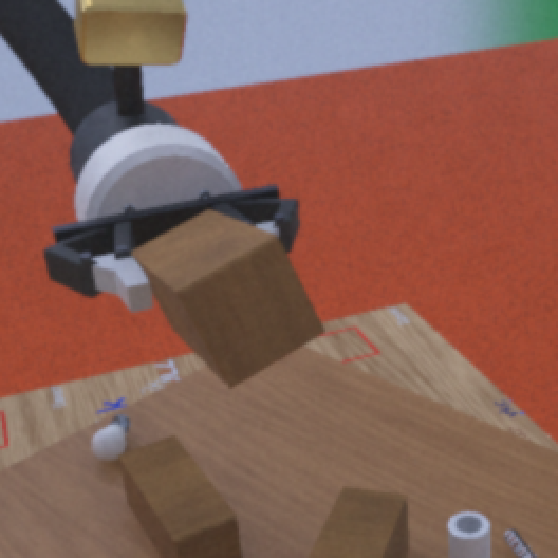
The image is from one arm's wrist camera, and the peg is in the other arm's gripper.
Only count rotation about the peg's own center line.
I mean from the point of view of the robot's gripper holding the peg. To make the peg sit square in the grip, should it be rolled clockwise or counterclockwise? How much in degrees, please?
Counterclockwise, 17°
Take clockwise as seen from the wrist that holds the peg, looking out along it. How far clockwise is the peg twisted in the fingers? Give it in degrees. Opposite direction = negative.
+17
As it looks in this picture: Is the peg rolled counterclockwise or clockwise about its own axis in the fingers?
Counterclockwise
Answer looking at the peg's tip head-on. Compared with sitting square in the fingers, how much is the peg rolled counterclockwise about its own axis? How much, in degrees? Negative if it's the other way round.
+17
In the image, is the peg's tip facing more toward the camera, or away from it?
Toward
